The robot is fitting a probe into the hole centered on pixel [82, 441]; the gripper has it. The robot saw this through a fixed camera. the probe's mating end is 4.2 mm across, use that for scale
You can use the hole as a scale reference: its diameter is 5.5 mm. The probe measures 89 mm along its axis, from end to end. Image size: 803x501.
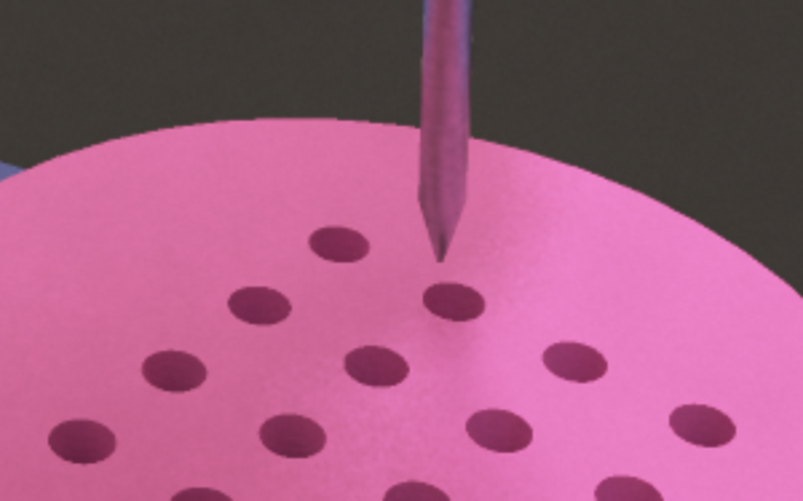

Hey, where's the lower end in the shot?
(439, 261)
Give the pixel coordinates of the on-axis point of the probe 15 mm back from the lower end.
(445, 111)
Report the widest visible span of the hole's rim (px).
69
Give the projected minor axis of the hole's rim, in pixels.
45
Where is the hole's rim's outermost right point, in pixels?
(116, 445)
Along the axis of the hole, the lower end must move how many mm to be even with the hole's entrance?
1.5 mm
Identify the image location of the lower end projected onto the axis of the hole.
(83, 426)
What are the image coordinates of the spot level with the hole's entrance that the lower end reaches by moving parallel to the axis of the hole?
(437, 274)
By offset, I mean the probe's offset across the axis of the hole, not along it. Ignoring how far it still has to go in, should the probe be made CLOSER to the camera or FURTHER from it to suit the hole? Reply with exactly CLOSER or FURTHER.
CLOSER
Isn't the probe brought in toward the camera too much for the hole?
No
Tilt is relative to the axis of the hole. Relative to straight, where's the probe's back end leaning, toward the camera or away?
It's leaning away from the camera.
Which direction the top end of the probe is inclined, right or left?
It is inclined to the left.
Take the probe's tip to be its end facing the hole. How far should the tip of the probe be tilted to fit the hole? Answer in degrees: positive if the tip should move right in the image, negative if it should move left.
-5°
